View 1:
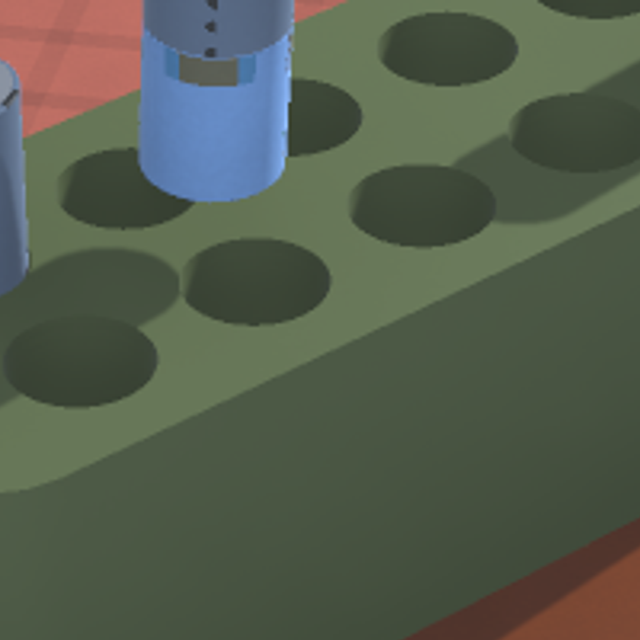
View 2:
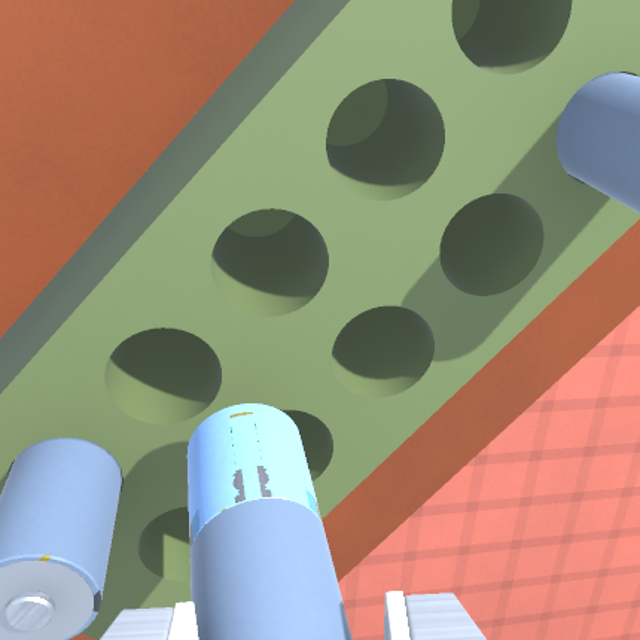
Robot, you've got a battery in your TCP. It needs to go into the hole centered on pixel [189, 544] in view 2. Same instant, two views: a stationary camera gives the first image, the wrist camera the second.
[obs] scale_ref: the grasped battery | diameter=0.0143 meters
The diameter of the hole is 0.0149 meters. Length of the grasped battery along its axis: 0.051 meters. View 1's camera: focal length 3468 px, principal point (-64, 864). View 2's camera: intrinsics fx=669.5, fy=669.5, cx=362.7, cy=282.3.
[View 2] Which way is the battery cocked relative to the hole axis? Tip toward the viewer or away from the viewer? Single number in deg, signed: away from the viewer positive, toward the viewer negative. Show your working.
Tip at (244, 447)
20 mm back along its center line: (263, 575)
If it were straight, that would be at (254, 572)
The difference has a component of 4.6 px away from the viewer
At about 7.23 px/mm, that's 4.6 / 7.23 = 0.6 mm
Its rear end leans asin(0.6 / 20) = 2° that way, so its tip points toward the viewer
Answer: -2
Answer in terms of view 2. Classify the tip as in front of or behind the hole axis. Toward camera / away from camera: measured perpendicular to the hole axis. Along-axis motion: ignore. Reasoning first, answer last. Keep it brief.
View 2: tip at (244, 447), hole at (189, 544)
View 1: tip at (211, 161), hole at (80, 360)
Let g be the gap along the axis, d the offset away from view 2's camera, and s the offset to the right in view 2
s ≈ 7.6 mm
In view 2 it looks -11.2 mm out along the axis: 0.71 g + 0.7 d - 0.03 s = -11.2
In view 1 it looks 18.7 mm out along the axis: 0.81 g - 0.57 d - 0.15 s = 18.7
Solving: g = 7.9 mm, d = -23.6 mm
Answer: In front
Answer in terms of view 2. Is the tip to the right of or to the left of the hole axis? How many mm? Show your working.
Tip at (244, 447), hole at (189, 544)
Gap along the axis ≈ 8.0 mm
Pushed straight in, it lands at (242, 410)
Its miss has a component of 54.0 px to the right
Scale that way ≈ 7.11 px/mm
Offset = 54.0 / 7.11 = 7.6 mm
Answer: Right, 7.6 mm
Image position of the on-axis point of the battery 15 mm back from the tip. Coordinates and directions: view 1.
(217, 29)
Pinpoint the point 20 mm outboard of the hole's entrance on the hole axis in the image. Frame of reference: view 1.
(73, 181)
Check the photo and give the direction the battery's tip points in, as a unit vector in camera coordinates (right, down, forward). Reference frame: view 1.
[0.02, 0.69, 0.73]
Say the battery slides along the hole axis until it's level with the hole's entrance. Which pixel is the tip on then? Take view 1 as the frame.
(211, 231)
